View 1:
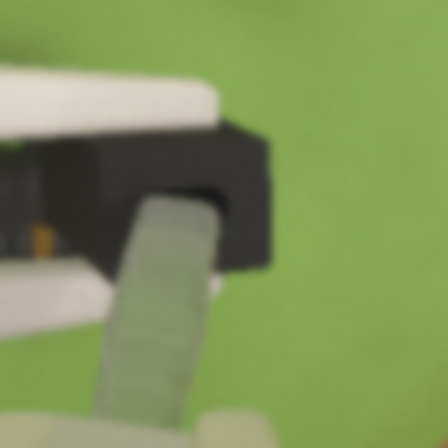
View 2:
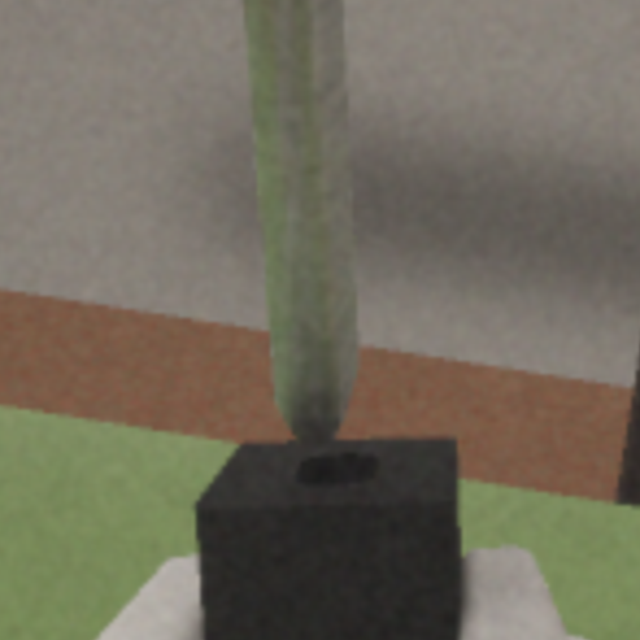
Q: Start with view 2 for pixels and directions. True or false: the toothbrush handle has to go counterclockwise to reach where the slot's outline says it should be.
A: True.

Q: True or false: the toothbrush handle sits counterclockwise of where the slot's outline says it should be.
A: False.

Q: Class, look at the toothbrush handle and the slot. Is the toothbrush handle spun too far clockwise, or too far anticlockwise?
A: clockwise

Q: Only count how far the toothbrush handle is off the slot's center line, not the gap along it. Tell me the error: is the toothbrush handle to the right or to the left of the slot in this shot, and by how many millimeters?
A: To the left, 1.2 millimeters

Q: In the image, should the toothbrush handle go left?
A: No

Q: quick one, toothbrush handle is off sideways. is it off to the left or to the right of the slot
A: to the left

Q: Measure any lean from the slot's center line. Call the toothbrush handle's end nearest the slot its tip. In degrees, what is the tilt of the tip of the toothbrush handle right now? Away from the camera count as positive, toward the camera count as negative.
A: +20°

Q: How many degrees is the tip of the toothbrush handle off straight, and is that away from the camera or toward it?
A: 20°, away from the camera

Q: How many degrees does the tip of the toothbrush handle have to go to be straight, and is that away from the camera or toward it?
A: 20°, toward the camera

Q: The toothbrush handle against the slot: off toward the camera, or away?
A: toward the camera

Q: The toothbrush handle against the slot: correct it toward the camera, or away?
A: away
